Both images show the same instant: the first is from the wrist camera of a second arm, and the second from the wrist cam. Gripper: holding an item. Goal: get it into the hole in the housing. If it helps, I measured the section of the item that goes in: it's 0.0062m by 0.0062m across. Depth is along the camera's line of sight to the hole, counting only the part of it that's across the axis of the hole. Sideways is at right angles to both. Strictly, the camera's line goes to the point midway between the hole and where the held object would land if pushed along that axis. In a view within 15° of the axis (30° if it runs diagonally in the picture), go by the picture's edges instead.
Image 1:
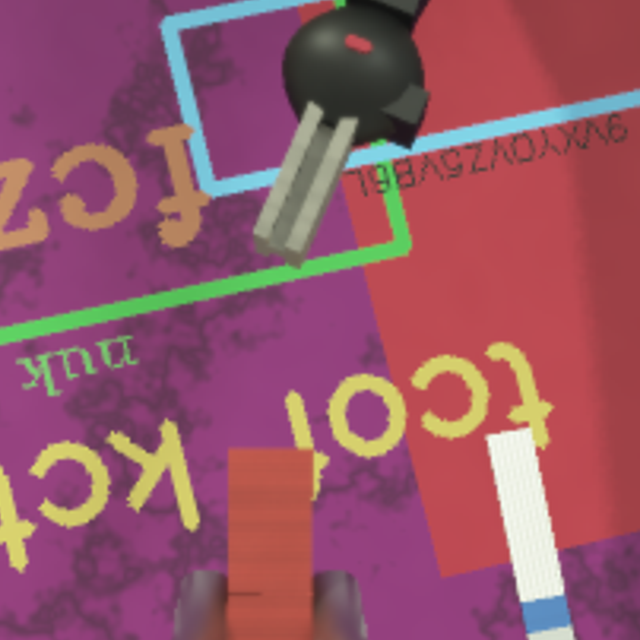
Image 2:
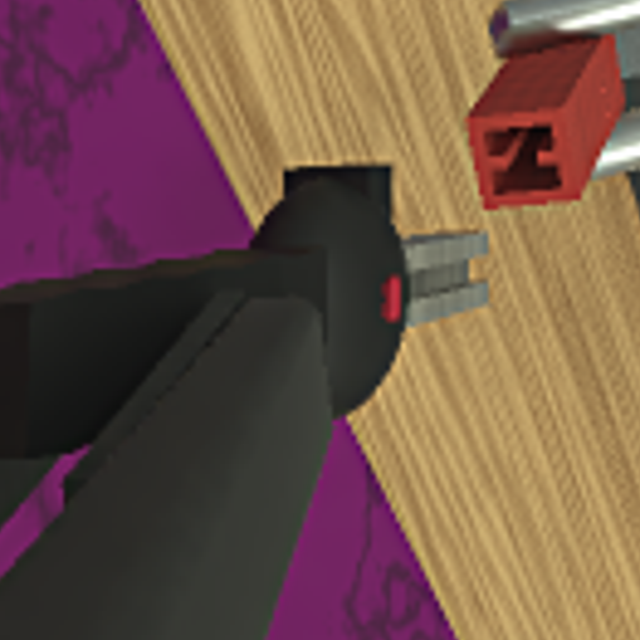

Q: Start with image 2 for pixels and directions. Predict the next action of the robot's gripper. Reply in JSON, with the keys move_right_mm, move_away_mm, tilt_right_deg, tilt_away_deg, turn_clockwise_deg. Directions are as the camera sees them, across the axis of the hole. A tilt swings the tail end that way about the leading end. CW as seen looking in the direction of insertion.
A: {"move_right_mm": 0.2, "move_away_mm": 0.6, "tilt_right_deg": 18, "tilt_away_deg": 15, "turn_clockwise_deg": -2}
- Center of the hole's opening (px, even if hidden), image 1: (270,451)
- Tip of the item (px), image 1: (276,252)
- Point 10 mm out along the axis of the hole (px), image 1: (270,369)
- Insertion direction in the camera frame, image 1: [0.00, 1.00, 0.05]
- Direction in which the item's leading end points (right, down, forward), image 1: [-0.39, 0.92, -0.05]
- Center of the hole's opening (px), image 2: (522,159)
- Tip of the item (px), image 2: (457,268)
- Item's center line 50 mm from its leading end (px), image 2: (111,348)
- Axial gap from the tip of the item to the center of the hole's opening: 24.0 mm
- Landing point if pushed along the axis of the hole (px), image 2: (523,154)
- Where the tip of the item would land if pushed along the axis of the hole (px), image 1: (275,451)
